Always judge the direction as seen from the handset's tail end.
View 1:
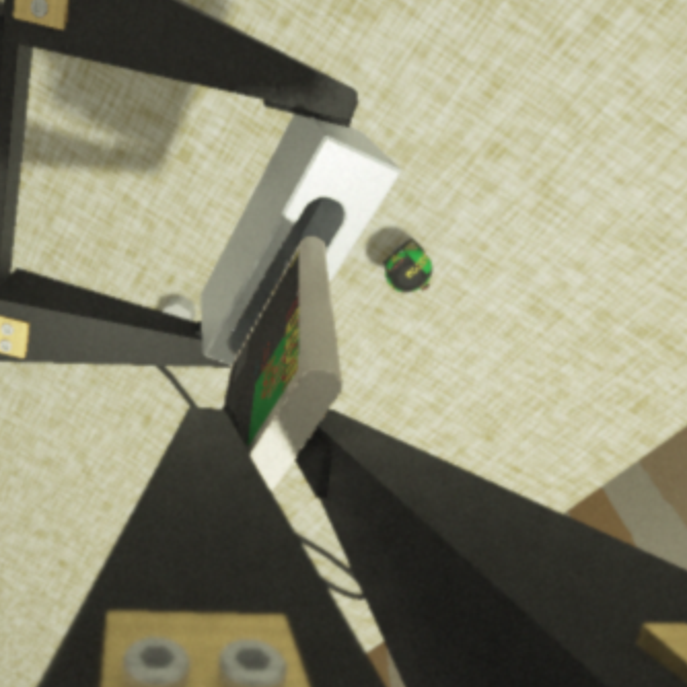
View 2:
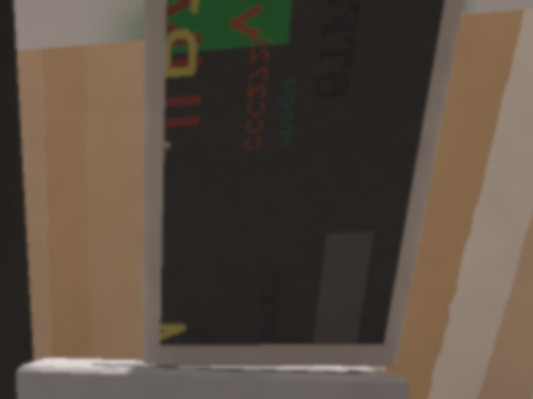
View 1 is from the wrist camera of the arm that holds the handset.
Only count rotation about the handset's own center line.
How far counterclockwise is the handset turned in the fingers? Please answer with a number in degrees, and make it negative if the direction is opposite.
-21

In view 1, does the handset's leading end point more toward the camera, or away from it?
Away

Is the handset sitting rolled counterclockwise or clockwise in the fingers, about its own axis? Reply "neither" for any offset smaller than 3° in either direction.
Clockwise
